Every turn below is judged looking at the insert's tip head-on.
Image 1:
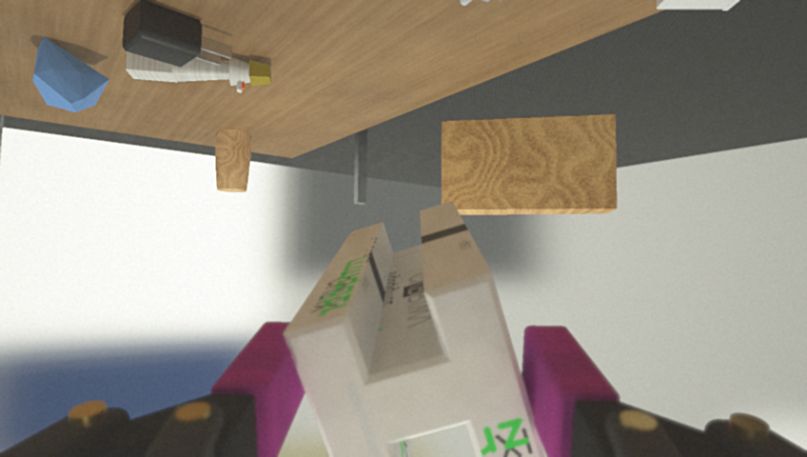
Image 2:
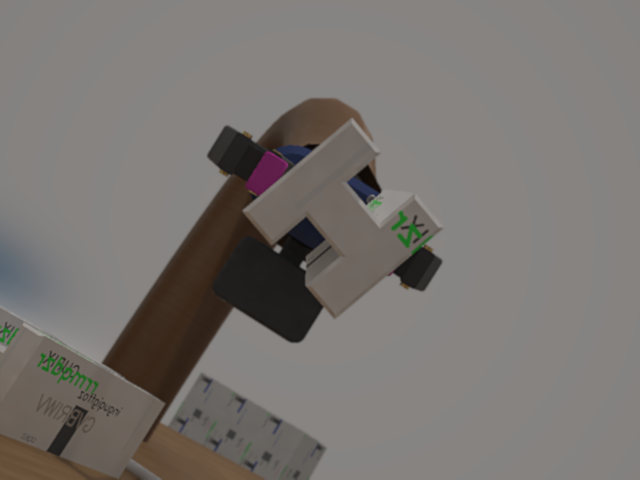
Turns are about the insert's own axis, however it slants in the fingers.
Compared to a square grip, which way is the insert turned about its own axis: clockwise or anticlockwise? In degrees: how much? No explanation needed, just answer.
Clockwise, 18°
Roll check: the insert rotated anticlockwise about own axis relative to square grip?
No
